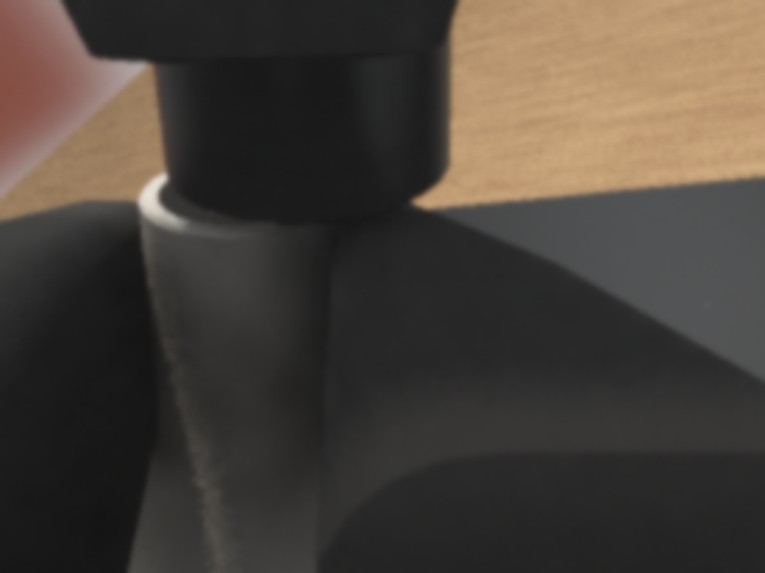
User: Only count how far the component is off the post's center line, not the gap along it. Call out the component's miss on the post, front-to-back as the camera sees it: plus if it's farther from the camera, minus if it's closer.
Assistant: -2.6 mm
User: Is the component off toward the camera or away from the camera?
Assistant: toward the camera
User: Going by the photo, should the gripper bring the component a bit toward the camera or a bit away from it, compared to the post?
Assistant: A bit away from the camera, 2.6 mm.
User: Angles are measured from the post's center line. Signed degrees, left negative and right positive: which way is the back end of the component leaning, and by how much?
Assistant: -2°
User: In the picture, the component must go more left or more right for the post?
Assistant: More left
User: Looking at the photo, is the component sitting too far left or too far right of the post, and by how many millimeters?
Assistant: Too far right, 5.2 mm
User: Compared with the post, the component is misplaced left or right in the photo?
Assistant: Right
